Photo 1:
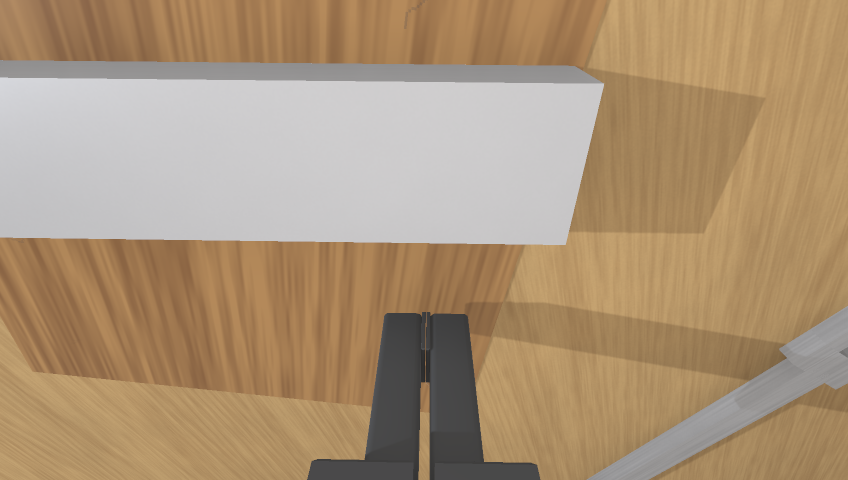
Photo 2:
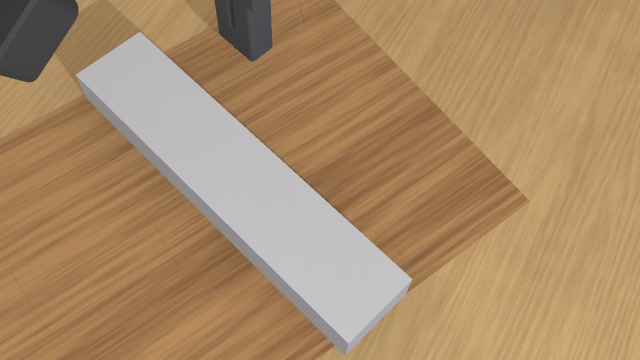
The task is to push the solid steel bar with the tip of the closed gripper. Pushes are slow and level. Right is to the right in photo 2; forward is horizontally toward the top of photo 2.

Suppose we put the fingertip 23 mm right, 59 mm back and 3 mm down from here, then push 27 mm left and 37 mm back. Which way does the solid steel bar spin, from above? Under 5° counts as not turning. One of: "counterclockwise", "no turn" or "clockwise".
no turn
